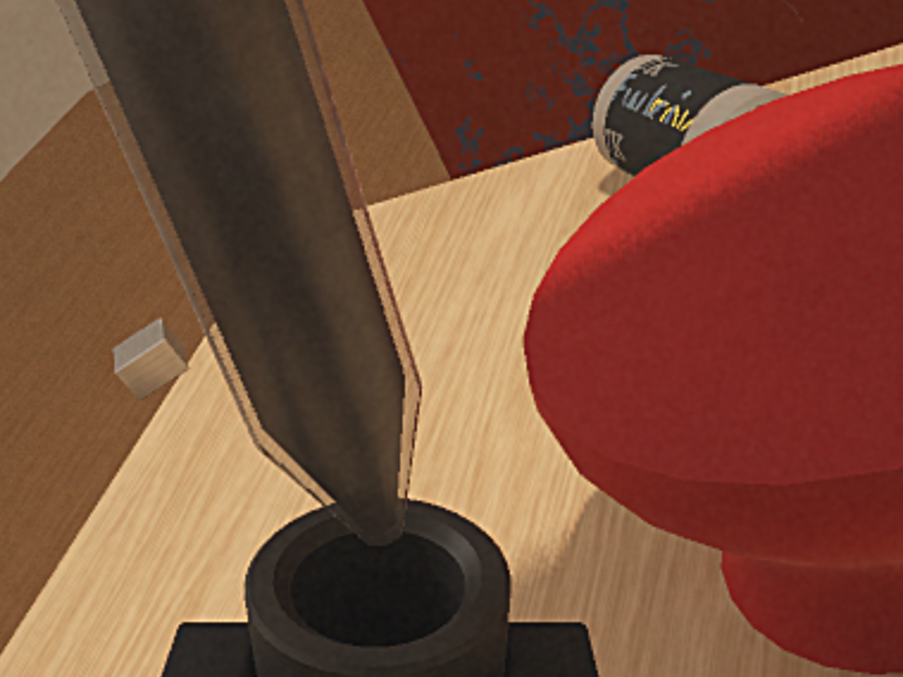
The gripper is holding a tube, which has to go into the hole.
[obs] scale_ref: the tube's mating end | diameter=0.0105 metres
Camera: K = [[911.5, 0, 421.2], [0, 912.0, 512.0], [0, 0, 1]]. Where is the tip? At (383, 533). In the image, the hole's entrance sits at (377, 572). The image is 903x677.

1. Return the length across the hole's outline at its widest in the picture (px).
176

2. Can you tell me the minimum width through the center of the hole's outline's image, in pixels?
116

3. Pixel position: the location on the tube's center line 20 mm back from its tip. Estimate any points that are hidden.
(272, 238)

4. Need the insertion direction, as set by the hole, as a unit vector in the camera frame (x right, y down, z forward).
[0.00, 0.79, 0.61]

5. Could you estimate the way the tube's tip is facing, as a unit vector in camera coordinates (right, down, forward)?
[0.27, 0.79, 0.56]

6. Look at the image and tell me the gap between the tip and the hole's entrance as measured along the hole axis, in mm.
3.3

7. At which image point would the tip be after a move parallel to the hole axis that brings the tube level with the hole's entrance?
(384, 571)

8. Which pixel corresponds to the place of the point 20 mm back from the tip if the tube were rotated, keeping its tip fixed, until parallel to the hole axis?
(373, 229)

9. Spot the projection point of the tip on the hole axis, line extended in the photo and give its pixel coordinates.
(376, 533)

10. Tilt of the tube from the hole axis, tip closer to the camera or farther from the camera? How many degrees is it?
3° closer

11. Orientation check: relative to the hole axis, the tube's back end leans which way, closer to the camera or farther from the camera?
Farther

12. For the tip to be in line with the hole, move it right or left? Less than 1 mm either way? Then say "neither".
neither
